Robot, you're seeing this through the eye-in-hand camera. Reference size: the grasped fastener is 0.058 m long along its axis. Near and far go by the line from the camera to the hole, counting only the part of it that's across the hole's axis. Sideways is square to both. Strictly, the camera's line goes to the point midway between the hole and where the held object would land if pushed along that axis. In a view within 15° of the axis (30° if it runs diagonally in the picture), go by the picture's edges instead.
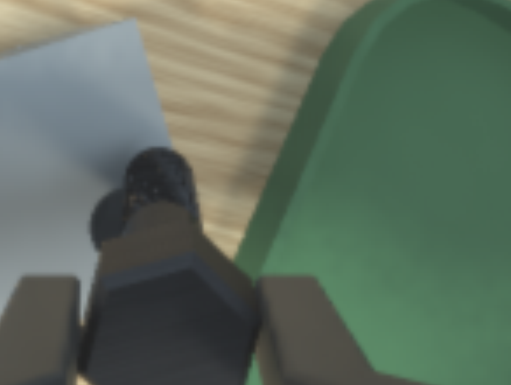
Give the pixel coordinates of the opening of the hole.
[125, 226]
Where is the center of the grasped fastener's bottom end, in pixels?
[158, 180]
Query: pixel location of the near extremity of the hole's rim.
[92, 212]
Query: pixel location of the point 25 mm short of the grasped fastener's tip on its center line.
[162, 236]
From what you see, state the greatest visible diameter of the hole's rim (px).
78
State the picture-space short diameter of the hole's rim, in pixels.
70
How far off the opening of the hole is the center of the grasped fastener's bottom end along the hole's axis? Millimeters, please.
3.7 mm
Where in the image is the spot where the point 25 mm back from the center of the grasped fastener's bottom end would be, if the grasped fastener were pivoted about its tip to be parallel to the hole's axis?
[214, 198]
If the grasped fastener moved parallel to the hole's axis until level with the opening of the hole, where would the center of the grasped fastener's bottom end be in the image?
[152, 177]
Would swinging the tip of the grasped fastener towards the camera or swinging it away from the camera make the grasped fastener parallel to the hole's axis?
towards
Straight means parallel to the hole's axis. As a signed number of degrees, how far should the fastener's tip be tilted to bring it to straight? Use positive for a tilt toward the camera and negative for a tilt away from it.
+12°
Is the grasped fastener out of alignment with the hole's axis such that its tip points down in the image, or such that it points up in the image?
up
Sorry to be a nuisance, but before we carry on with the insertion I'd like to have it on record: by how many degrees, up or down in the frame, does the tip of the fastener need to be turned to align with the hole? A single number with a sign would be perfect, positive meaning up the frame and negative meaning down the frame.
-18°
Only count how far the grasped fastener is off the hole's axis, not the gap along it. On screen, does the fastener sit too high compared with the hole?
Yes
